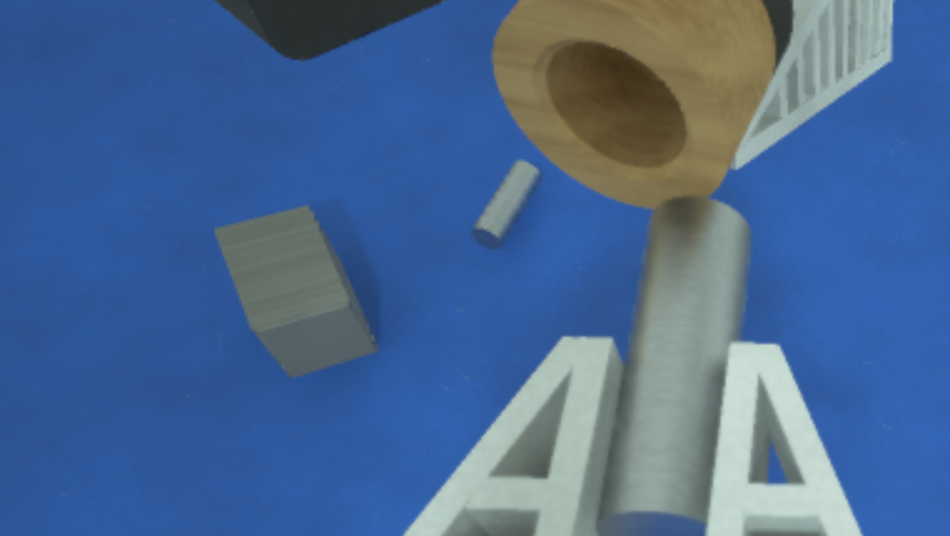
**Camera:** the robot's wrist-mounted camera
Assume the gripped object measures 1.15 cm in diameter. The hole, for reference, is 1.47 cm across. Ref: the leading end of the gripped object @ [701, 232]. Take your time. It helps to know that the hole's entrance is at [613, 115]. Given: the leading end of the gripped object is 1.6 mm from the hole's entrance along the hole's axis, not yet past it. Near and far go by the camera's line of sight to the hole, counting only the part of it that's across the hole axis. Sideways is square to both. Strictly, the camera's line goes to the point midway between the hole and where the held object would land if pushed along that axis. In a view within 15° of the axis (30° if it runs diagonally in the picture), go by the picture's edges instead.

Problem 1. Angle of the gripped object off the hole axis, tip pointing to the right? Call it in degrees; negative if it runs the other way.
-13

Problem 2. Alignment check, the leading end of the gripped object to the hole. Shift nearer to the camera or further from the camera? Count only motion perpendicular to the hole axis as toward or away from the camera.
nearer

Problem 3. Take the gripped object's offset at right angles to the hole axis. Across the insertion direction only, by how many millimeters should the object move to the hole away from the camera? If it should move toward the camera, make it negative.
-6.9 mm

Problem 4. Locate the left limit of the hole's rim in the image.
[544, 71]

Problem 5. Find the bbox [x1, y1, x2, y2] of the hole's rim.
[542, 48, 683, 173]

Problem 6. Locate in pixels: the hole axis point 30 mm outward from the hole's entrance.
[477, 336]

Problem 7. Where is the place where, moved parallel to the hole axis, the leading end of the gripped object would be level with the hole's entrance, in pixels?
[706, 222]

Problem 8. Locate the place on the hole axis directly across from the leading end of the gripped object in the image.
[607, 125]
